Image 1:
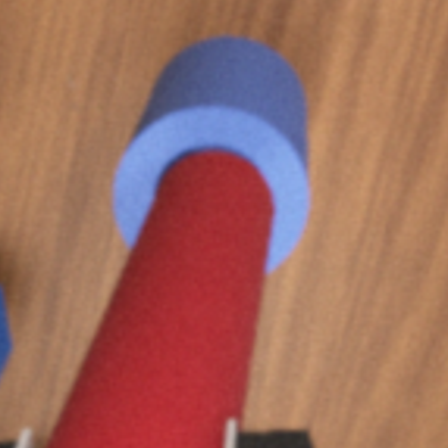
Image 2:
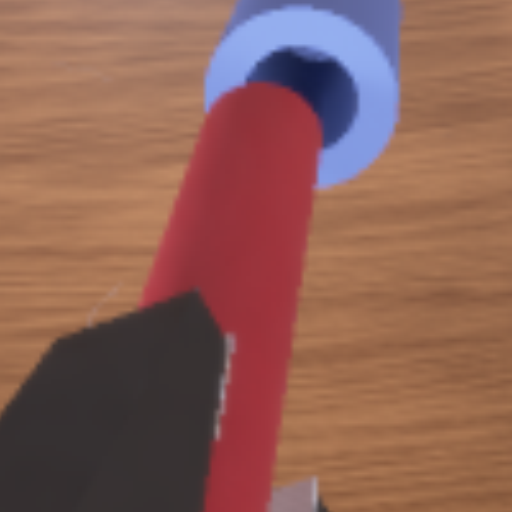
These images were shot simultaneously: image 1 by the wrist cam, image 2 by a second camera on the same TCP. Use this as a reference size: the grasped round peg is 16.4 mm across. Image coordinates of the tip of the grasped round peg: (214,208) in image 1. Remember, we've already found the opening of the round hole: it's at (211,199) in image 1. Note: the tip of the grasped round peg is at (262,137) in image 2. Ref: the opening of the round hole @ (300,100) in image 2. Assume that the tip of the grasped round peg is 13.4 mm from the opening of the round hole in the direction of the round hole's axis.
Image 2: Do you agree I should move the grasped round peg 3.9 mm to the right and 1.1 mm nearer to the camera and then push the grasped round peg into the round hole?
Not yet. Swing the grasped round peg's back end 2° nearer to the camera, pivoting on its tip. Then make that move, and push it straight in.
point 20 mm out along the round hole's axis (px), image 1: (200,255)
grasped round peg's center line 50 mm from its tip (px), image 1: (160,395)
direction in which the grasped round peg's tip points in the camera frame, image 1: [0.00, -0.18, 0.98]
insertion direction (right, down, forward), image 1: [-0.04, -0.20, 0.98]
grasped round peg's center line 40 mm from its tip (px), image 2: (221,298)
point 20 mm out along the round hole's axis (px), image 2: (287,157)
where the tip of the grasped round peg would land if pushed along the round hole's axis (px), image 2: (272,100)
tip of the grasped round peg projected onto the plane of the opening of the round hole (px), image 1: (220,174)

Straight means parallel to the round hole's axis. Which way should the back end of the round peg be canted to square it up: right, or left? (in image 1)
It should be canted right.
